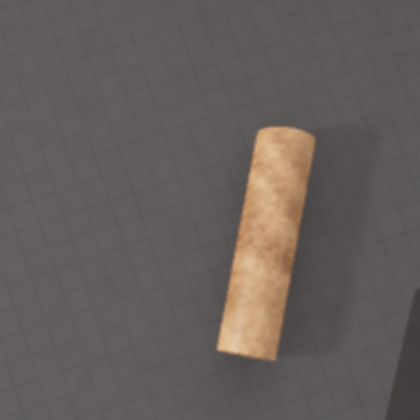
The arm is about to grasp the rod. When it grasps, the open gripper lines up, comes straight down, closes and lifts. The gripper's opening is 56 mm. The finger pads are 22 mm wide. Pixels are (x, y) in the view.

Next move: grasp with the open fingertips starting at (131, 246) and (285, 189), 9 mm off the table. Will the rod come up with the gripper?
No
